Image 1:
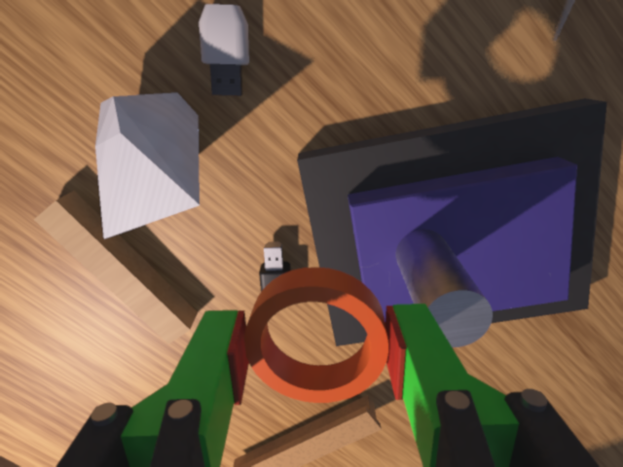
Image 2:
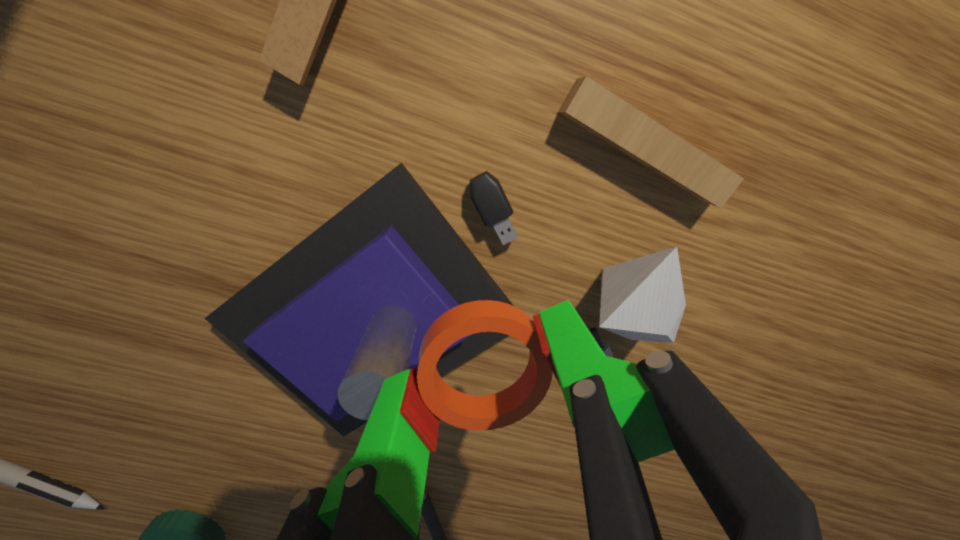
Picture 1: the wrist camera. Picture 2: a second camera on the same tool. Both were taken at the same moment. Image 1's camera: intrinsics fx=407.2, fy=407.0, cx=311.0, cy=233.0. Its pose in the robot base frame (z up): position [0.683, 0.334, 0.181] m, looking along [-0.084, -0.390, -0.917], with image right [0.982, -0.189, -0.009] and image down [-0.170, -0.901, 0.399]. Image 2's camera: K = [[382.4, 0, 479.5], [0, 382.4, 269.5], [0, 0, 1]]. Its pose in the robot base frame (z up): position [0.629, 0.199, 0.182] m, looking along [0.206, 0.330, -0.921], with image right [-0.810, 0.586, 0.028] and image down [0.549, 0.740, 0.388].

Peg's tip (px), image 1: (457, 319)
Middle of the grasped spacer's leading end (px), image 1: (317, 325)
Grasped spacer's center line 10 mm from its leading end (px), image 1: (315, 346)
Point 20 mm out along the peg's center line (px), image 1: (481, 364)
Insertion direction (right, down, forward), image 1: [0.01, -0.40, 0.92]
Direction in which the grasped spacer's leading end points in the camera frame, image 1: [0.08, -0.40, 0.91]
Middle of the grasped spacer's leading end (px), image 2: (482, 356)
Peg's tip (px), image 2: (368, 397)
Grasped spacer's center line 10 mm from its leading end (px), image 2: (485, 375)
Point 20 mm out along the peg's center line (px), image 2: (352, 443)
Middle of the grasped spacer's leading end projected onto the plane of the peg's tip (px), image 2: (482, 350)
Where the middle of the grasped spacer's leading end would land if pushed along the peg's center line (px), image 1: (317, 319)
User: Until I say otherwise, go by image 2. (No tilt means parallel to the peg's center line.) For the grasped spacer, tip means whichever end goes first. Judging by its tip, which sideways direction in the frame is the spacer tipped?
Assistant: Left
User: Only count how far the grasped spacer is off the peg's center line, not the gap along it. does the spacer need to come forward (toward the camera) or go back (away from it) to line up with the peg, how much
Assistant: back, 25.3 mm
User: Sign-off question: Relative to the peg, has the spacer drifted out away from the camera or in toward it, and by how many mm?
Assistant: In toward the camera, 25.3 mm
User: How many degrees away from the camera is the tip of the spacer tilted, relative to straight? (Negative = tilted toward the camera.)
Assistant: 3°
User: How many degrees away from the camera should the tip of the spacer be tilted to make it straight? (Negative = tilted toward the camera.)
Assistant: -3°
